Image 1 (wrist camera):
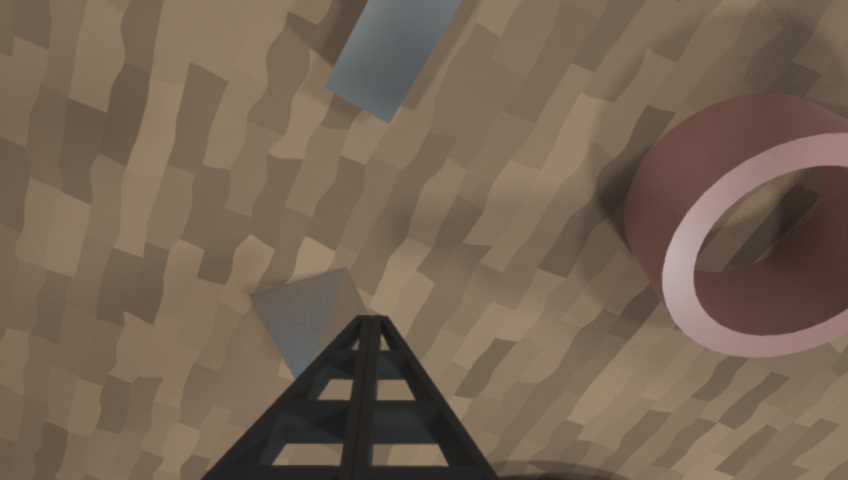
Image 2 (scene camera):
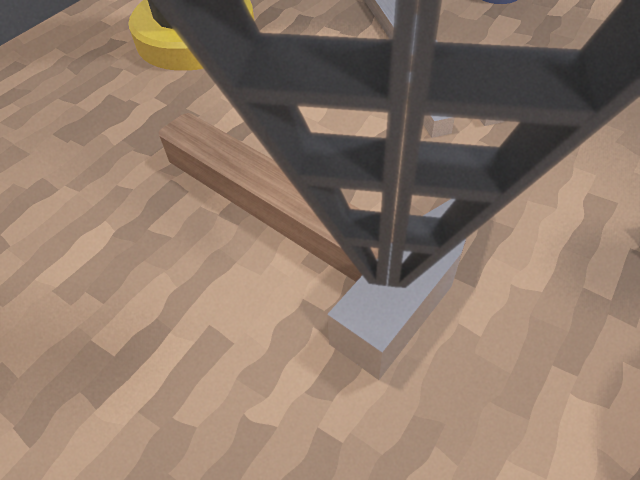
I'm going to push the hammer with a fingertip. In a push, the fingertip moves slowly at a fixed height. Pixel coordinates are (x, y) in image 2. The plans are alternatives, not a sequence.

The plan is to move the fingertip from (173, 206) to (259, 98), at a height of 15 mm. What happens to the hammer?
It slides, and turns clockwise by about 25° (seen from above).

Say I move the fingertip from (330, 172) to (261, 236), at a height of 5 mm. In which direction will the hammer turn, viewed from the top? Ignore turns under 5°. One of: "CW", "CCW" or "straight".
CCW

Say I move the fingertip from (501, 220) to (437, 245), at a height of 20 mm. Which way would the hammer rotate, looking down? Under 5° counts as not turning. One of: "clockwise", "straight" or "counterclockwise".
counterclockwise

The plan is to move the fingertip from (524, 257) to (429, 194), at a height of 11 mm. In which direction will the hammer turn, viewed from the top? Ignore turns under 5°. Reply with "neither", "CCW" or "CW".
CCW

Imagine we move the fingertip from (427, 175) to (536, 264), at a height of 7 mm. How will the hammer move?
It slides, and turns clockwise by about 35° (seen from above).

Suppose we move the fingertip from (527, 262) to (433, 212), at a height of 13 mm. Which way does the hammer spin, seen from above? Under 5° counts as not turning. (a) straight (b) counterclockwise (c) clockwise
b

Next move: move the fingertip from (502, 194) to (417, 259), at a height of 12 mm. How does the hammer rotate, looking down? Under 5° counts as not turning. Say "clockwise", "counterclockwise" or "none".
counterclockwise

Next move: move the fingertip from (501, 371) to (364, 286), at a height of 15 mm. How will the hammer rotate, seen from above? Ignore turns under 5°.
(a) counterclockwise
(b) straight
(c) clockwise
c

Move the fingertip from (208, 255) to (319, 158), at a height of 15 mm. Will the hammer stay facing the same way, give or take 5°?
No

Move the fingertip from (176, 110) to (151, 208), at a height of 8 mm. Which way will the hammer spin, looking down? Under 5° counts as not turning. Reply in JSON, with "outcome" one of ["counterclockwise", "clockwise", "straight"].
{"outcome": "counterclockwise"}
